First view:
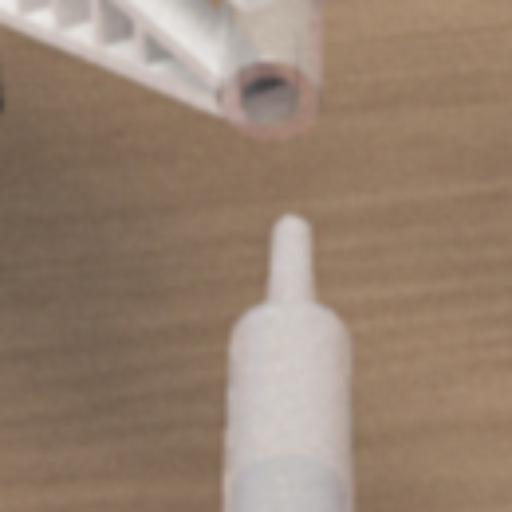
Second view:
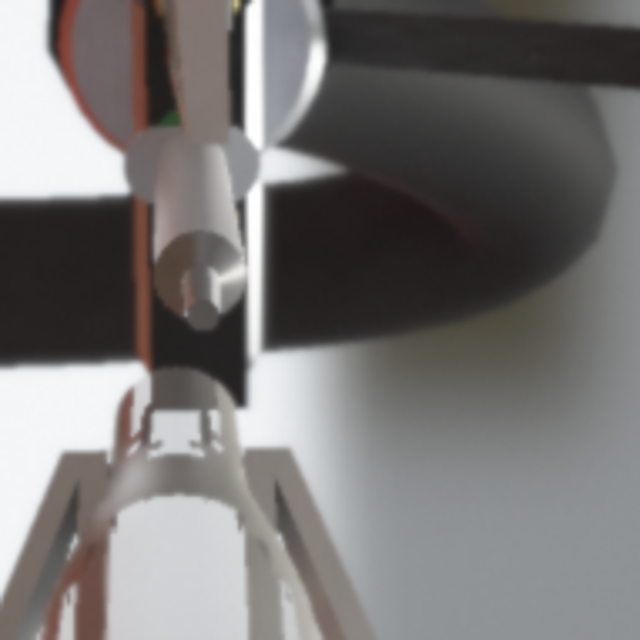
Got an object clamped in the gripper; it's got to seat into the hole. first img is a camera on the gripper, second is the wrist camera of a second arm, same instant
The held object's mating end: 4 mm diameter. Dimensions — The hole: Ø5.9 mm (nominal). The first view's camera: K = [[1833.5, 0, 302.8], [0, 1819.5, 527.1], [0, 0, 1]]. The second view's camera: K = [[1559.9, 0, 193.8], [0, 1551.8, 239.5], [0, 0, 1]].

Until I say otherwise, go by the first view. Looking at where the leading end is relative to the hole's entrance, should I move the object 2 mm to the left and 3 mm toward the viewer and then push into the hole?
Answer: Not yet. That move goes the wrong way. Shift the object 2 mm to the left and 3 mm away from the viewer. Then push it straight in.
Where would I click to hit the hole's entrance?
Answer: (269, 101)
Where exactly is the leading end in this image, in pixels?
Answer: (292, 230)
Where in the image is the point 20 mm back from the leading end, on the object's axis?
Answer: (289, 387)
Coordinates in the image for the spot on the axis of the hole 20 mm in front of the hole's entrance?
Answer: (265, 231)
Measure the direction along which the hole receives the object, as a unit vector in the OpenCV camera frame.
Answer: [0.01, -0.75, 0.66]
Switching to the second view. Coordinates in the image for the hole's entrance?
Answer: (175, 424)
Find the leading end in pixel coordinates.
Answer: (203, 315)
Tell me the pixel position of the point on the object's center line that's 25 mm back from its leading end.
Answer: (198, 251)
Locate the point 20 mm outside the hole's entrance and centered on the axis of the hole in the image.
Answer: (174, 349)
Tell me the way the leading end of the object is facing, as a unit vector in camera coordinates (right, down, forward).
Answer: [0.02, 0.25, -0.97]
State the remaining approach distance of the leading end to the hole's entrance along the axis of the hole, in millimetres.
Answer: 23 mm
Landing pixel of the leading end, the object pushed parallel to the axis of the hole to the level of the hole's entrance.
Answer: (209, 396)
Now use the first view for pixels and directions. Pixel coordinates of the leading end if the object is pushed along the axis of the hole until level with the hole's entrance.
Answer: (294, 77)
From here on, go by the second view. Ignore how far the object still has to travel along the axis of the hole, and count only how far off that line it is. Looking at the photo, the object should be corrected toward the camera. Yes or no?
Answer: No
